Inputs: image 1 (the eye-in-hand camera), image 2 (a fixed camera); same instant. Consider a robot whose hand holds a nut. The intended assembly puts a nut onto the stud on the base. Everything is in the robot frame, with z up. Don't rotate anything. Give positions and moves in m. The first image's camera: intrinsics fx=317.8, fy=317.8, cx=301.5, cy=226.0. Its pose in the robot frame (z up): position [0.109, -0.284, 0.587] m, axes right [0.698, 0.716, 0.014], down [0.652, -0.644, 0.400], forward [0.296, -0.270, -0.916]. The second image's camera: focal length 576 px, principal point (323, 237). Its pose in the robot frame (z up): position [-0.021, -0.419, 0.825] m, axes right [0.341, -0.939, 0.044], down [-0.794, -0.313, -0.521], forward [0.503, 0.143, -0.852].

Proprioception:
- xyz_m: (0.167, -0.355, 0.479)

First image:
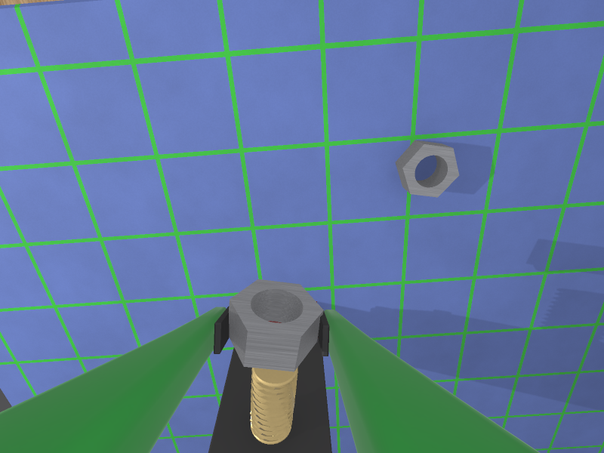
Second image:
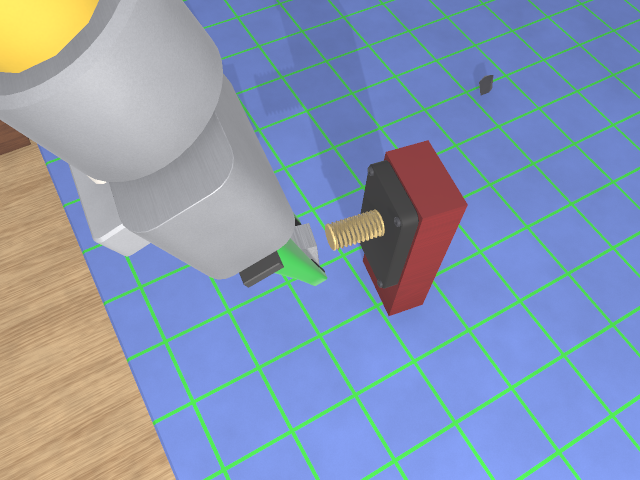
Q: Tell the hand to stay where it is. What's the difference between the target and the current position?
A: (0.000, 0.000, 0.000)
